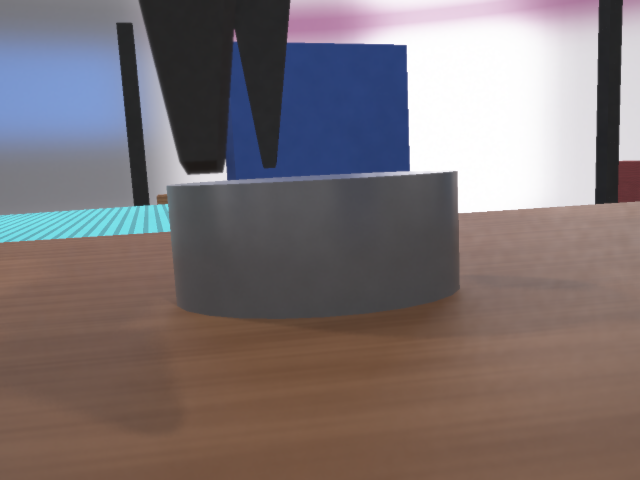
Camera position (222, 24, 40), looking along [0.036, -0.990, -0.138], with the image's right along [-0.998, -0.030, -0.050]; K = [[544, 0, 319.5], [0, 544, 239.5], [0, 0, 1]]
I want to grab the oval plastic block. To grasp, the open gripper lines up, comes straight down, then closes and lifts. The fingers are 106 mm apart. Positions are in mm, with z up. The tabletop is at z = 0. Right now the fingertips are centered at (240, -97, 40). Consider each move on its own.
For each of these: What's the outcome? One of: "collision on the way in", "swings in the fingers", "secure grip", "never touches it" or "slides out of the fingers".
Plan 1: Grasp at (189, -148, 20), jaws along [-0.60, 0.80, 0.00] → slides out of the fingers
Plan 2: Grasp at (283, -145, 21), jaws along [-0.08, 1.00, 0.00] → never touches it
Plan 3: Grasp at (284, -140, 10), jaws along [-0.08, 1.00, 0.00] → never touches it
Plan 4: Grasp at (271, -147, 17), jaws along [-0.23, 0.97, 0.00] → slides out of the fingers
